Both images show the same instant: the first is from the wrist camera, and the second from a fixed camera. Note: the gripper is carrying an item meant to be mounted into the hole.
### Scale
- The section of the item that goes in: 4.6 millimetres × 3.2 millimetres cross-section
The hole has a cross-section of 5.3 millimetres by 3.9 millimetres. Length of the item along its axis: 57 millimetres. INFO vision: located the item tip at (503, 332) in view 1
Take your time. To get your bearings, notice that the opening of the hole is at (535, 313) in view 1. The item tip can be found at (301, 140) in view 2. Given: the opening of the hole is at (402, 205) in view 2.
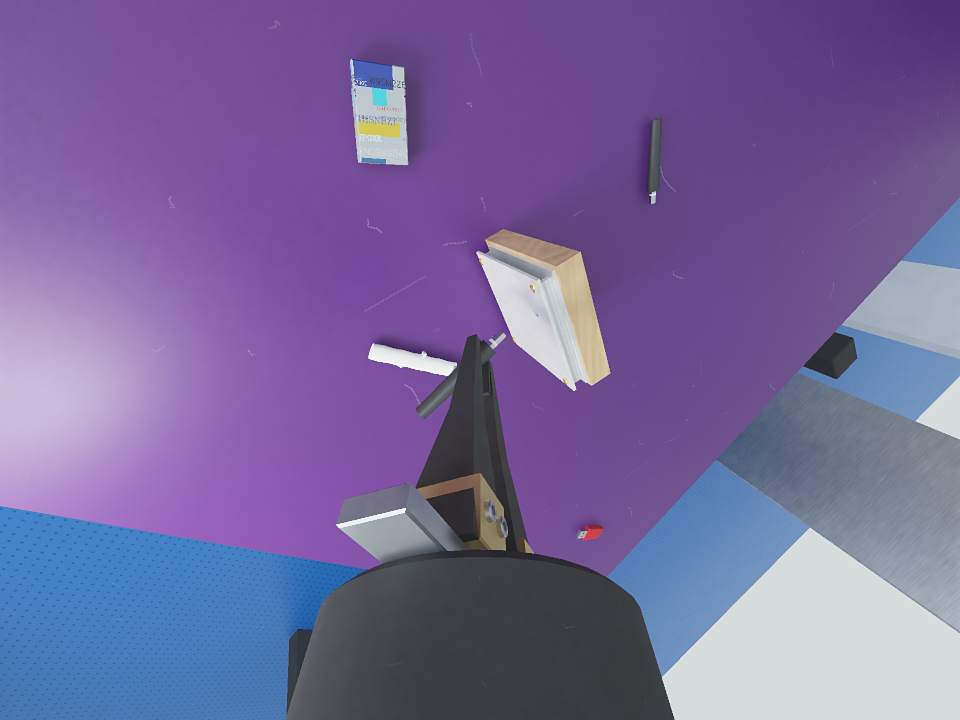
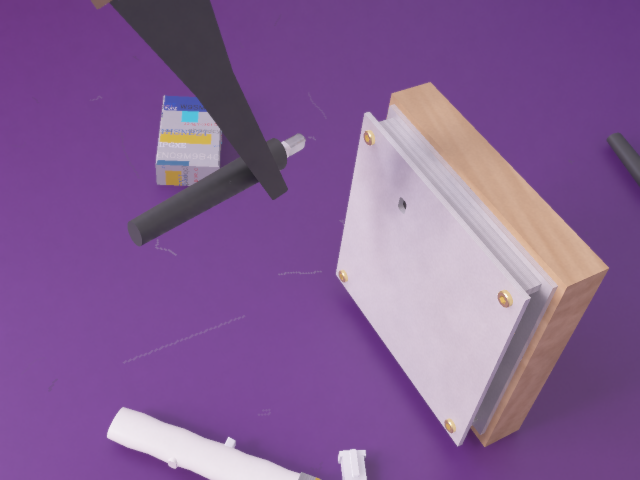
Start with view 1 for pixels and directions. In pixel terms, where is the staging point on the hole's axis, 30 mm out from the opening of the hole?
(492, 340)

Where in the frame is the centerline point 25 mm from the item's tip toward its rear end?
(467, 368)

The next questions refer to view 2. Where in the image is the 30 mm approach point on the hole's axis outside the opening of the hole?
(318, 235)

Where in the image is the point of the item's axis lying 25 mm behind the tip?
(234, 178)

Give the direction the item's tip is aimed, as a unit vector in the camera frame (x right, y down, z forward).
[0.72, -0.47, 0.52]

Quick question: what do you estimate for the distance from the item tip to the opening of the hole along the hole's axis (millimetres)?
29.0 mm

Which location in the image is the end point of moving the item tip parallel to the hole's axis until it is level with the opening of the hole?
(386, 114)

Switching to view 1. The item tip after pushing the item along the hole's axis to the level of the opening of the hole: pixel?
(551, 303)

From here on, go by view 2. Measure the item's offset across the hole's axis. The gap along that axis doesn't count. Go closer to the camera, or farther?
Farther.

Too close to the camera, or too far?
Too close.

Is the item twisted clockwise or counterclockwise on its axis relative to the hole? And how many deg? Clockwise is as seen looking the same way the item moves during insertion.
Hard to tell from this view: probably between 19° clockwise and 10° counterclockwise. A closer look or another angle would help.

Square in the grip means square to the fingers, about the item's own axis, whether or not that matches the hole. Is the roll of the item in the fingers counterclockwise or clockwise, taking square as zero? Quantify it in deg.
Can't tell exactly from this view: probably between 8° clockwise and 21° counterclockwise. A closer look or another angle would help.

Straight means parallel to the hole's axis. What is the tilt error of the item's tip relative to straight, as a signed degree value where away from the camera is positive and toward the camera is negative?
+10°

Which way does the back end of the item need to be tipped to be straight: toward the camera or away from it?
The back end needs to be tipped away from the camera.

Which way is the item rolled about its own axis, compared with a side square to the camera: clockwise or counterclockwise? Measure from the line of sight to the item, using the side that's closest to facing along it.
counterclockwise

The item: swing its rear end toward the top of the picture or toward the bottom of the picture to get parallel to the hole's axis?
up

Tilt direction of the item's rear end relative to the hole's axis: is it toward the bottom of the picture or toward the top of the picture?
down

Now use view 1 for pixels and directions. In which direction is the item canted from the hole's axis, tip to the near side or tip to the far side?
near side
